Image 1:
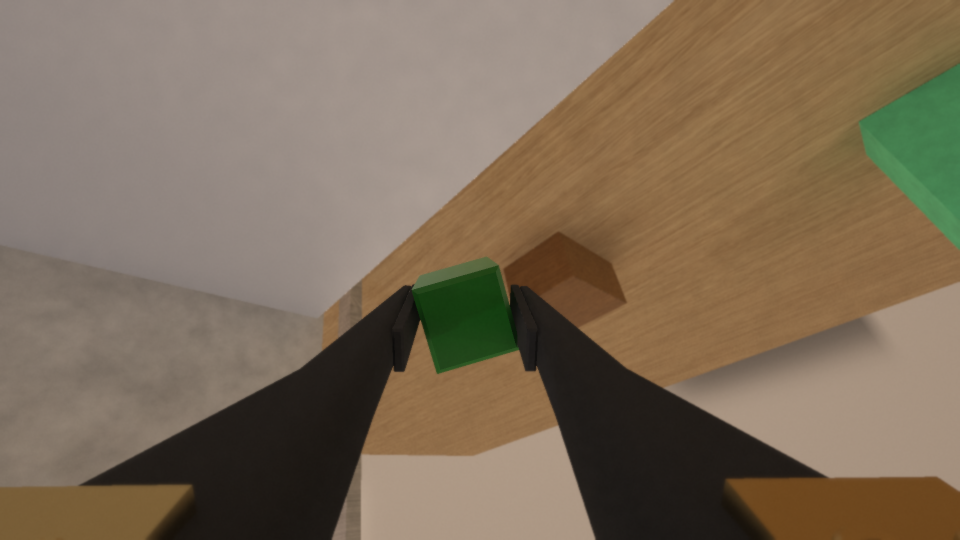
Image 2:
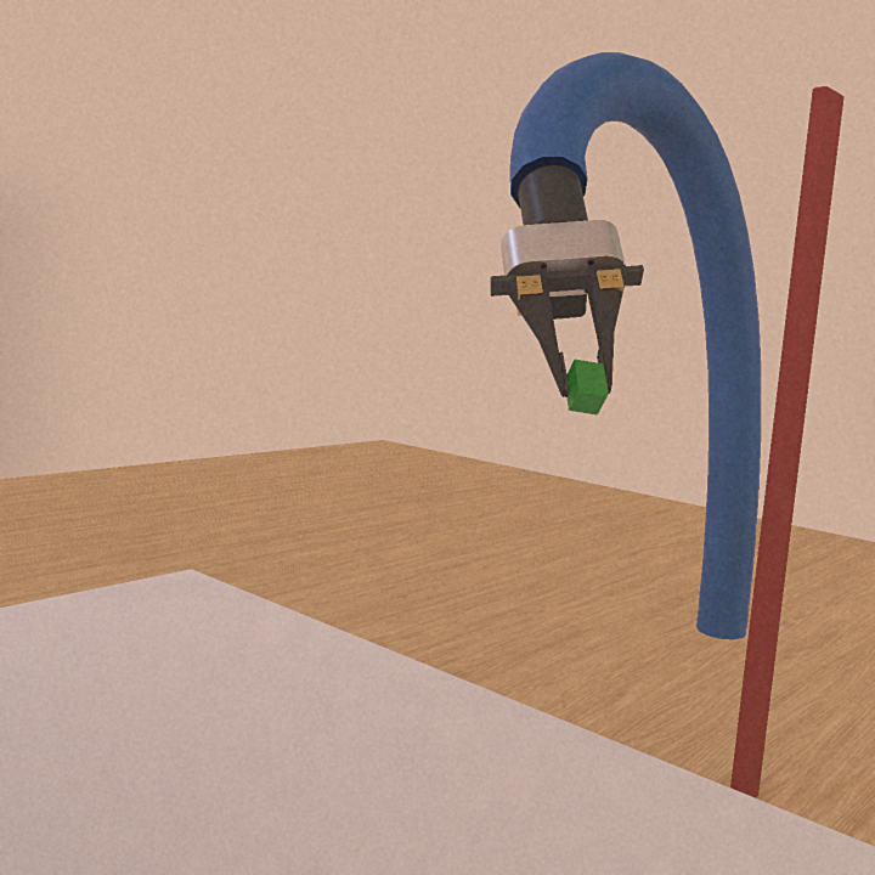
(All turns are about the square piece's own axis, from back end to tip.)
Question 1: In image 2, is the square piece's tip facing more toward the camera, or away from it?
toward
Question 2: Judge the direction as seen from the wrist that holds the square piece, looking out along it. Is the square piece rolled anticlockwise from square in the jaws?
yes
